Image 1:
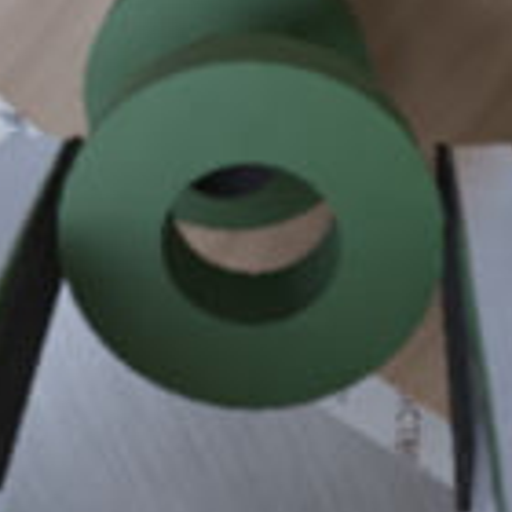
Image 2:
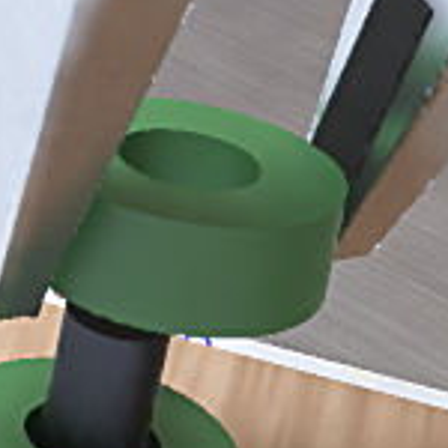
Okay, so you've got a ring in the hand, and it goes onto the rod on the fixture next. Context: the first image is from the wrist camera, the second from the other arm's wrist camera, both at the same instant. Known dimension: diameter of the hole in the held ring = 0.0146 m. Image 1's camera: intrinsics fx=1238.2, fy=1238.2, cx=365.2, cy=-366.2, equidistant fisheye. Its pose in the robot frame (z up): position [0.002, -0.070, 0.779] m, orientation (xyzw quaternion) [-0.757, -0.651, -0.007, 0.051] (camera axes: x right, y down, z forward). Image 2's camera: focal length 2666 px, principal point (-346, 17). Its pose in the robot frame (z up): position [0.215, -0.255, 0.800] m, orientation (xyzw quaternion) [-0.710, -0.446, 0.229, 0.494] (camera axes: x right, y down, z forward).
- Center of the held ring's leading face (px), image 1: (252, 199)
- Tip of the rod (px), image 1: (224, 146)
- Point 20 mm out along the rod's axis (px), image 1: (216, 228)
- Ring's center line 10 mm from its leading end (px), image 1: (251, 237)
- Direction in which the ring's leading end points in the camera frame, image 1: [-0.08, 0.12, 0.99]
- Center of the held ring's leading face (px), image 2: (168, 266)
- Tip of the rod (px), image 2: (119, 313)
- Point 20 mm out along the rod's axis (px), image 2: (156, 140)
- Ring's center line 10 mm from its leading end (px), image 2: (185, 177)
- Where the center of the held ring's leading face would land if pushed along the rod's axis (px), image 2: (155, 324)
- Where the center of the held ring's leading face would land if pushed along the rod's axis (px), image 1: (253, 172)

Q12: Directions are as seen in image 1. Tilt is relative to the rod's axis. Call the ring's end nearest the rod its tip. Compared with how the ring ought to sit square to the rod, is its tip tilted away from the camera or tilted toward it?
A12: Away from the camera

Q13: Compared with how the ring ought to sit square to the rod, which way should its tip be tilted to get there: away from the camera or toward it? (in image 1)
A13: Toward it

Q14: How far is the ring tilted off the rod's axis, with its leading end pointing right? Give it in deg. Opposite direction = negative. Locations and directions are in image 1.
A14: 0

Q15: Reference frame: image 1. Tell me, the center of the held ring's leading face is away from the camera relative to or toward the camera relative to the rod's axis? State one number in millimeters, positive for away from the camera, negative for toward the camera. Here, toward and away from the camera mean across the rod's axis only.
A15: 2.5

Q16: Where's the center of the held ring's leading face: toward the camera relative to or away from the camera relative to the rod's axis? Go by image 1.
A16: Away

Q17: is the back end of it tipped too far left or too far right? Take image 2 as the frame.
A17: left

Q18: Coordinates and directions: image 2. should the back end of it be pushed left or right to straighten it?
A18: right
